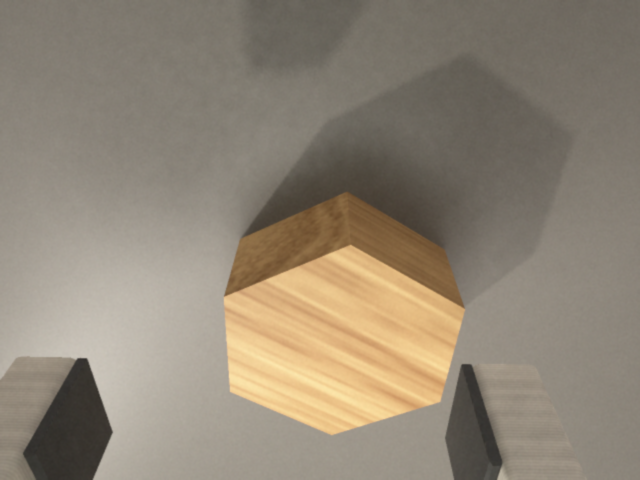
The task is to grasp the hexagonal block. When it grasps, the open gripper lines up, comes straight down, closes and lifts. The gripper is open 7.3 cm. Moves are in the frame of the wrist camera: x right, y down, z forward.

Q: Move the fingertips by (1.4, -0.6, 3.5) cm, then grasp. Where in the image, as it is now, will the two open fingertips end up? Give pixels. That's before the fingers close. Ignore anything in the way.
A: (206, 334) and (469, 338)

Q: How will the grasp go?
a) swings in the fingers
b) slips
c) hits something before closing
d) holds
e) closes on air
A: d

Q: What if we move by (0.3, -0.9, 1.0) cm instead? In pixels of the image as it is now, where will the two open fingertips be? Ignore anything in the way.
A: (135, 345) and (456, 350)

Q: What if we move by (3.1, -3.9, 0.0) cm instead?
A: (251, 211) and (603, 215)
